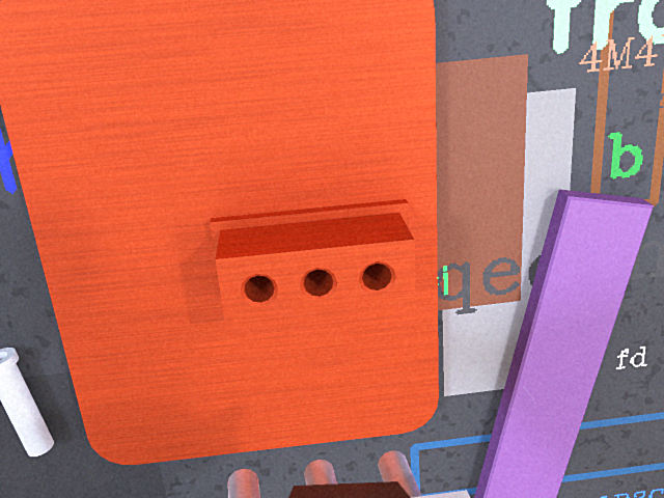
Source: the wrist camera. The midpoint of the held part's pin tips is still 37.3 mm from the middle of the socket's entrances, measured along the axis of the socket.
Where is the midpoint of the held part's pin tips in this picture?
(318, 471)

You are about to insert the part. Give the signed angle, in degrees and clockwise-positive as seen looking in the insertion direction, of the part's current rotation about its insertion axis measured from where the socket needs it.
+3.9°

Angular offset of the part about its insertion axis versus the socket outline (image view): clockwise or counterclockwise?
clockwise

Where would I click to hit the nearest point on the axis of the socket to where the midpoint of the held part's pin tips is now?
(336, 391)

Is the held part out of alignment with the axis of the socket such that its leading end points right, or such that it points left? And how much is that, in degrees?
5.0° left

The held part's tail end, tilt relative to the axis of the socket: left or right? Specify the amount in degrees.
5.0° right

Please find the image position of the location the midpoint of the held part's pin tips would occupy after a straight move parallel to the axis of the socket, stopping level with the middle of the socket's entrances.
(305, 349)

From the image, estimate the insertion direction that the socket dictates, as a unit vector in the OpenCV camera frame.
[-0.09, -0.38, 0.92]

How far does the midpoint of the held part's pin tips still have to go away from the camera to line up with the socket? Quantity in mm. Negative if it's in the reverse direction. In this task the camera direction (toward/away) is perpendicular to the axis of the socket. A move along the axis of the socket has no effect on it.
-15

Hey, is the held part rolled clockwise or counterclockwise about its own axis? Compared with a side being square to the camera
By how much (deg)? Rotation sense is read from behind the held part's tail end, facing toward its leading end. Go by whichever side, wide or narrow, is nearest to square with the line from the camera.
10.1° clockwise

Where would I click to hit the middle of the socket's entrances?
(318, 284)

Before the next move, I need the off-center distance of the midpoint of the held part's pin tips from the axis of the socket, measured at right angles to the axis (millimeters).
15
